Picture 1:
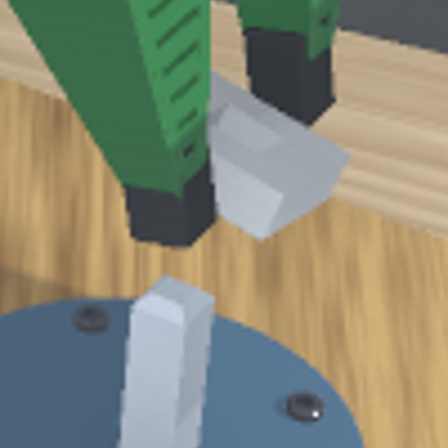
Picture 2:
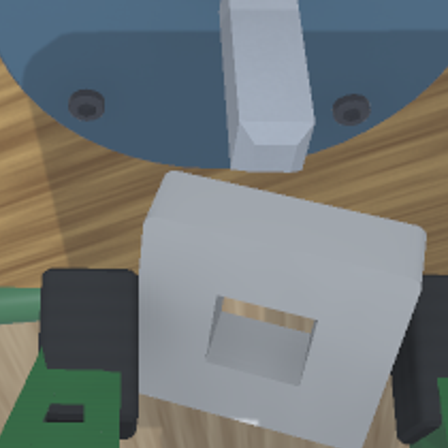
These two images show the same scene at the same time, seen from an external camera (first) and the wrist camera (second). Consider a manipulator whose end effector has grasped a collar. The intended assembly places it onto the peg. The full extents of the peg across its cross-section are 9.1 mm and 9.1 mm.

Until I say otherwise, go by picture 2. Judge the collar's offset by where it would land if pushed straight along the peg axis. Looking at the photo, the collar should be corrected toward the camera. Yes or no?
No
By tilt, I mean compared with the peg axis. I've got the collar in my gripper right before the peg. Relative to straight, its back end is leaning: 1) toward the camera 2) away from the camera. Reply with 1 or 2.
1
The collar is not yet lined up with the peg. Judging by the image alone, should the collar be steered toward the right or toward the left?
Toward the right
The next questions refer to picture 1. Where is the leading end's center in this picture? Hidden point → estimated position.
(220,173)
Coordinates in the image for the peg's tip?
(174,290)
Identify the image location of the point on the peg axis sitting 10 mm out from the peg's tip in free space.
(179,237)
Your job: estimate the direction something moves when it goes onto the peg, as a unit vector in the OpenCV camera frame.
[0.02, 0.82, 0.58]
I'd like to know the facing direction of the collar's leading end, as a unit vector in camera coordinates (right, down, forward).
[-0.33, 0.82, 0.46]
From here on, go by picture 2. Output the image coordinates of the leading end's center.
(272,290)
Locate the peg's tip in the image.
(272,158)
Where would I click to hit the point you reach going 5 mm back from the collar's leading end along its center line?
(264,322)
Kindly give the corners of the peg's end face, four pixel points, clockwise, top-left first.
(254,144), (297,145), (290,172), (249,171)
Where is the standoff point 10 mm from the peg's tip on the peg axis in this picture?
(279,224)
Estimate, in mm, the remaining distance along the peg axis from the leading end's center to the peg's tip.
22 mm
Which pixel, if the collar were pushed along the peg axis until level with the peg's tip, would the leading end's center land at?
(257,135)
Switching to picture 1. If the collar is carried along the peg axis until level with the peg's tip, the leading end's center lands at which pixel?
(207,292)
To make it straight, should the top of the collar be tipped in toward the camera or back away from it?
It should be tipped 10 degrees in toward the camera.
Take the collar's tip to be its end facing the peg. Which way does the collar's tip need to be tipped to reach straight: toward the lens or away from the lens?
Away from the lens, by 10°.
